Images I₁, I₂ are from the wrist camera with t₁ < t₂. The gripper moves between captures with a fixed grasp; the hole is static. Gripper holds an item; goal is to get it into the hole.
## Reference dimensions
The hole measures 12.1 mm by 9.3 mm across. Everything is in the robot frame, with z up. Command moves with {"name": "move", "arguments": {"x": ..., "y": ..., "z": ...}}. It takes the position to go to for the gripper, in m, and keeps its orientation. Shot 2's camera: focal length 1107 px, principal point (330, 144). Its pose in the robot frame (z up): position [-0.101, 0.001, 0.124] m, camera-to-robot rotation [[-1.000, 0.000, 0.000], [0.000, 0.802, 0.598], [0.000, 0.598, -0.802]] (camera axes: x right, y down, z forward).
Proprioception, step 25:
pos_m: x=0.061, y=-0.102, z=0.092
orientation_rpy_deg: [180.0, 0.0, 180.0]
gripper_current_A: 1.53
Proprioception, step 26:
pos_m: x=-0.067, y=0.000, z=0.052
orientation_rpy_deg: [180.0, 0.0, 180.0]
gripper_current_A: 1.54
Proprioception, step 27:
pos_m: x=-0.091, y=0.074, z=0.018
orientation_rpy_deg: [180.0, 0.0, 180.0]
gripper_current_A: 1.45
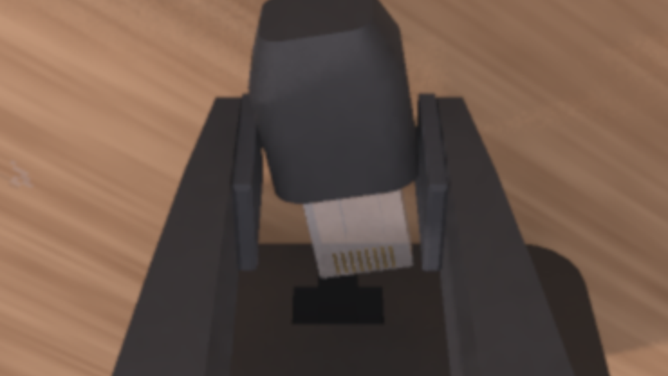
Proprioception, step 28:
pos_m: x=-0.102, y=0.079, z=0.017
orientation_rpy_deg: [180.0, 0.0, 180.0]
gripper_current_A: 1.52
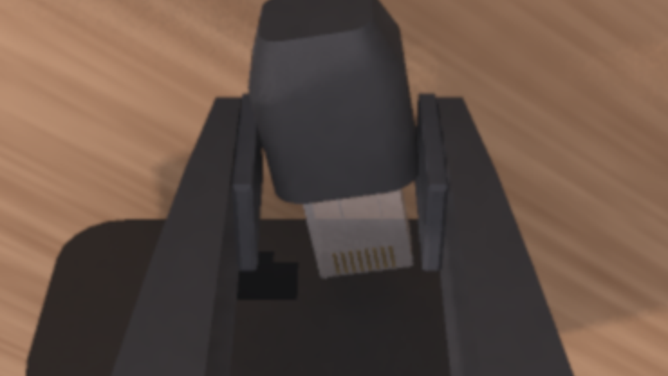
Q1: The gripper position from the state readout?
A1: x=-0.102, y=0.079, z=0.017
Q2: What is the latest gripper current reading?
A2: 1.52 A
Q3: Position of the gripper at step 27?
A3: x=-0.091, y=0.074, z=0.018
